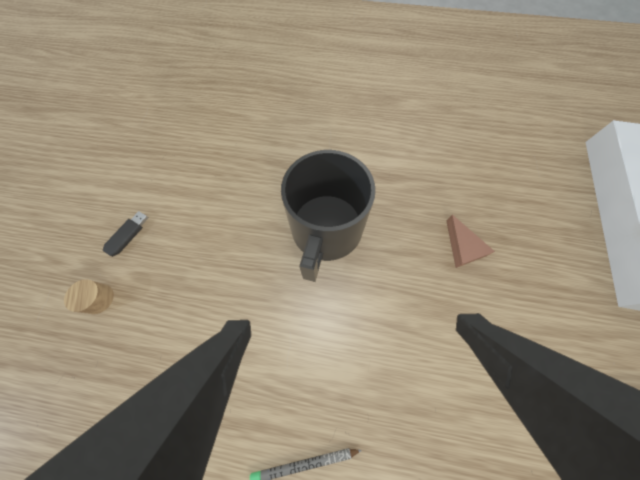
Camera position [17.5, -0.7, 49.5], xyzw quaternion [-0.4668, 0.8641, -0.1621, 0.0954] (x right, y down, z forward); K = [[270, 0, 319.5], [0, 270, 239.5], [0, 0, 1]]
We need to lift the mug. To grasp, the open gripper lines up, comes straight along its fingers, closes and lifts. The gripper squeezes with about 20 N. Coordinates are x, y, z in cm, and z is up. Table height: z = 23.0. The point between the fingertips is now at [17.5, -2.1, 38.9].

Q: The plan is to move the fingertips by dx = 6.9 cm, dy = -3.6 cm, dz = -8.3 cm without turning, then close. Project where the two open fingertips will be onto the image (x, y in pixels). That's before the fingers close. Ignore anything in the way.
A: [278, 230] and [378, 227]

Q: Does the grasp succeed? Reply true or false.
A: false

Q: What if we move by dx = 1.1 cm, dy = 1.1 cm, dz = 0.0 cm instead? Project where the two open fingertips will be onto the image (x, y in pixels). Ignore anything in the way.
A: [211, 319] and [413, 313]
